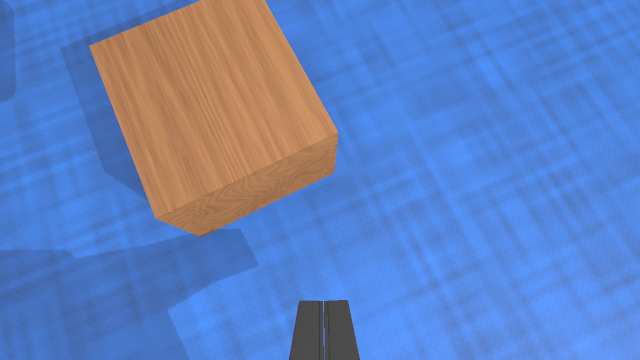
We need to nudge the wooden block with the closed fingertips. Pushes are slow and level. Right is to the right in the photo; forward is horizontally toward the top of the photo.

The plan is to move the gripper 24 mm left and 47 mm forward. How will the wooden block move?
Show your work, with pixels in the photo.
The push goes from (323, 316) to (243, 150).
In the photo, it goes mostly up.
The center of mass is at (225, 116). Projected to the push's height, it's at (213, 95).
The push's line passes through the center of mass.
Pushing up, through the center of mass, slides it with almost no turn.
Answer: It slides along with almost no turn.

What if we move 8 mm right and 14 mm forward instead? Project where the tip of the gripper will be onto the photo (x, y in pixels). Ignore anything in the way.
(353, 263)

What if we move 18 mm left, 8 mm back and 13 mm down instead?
(261, 343)
